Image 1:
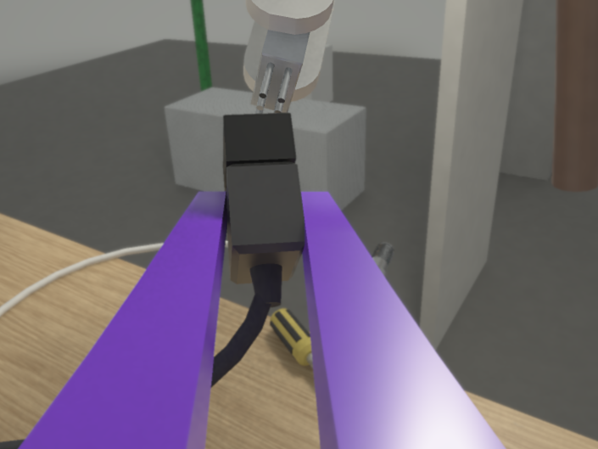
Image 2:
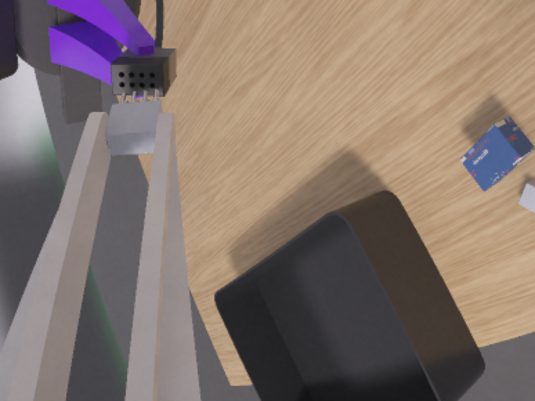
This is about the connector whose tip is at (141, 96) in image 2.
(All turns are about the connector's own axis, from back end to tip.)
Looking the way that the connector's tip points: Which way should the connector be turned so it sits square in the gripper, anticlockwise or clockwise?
clockwise
